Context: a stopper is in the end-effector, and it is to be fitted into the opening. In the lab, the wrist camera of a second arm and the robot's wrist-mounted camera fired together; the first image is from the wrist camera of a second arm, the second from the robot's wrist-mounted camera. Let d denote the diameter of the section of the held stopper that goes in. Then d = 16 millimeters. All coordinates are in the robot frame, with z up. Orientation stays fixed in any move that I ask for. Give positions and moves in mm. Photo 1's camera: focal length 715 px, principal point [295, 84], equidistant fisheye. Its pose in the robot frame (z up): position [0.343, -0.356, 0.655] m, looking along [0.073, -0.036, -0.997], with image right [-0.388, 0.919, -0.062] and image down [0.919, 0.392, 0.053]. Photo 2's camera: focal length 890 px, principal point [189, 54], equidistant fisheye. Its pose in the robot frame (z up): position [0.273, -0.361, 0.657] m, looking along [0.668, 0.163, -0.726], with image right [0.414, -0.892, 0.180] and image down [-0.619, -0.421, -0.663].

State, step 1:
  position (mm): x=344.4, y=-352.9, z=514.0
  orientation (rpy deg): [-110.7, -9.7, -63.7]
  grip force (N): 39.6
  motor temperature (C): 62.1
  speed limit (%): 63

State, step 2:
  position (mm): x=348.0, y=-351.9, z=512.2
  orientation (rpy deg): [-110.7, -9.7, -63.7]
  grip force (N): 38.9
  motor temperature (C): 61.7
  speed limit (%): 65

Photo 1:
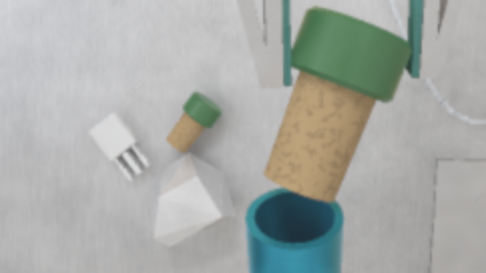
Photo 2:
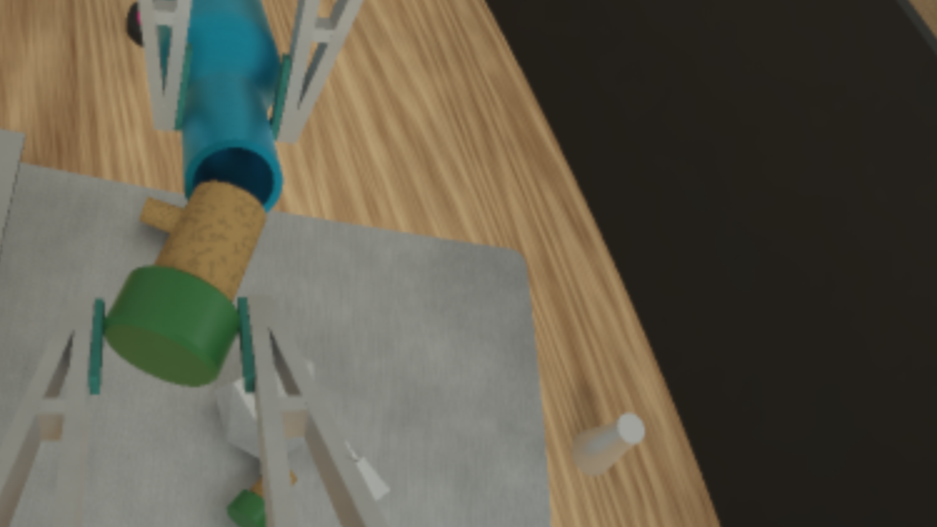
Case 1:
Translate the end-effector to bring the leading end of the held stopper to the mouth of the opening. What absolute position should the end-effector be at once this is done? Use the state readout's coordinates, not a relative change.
x=354.1, y=-350.3, z=511.3

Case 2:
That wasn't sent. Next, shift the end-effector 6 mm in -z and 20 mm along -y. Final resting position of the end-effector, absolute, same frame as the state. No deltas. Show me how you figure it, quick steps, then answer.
Now at x=348.0, y=-351.9, z=512.2
Move by x=0.0, y=-20.0, z=-6.0
x: 348.0 + 0.0 = 348.0
y: -351.9 - 20.0 = -371.9
z: 512.2 - 6.0 = 506.2
=> x=348.0, y=-371.9, z=506.2
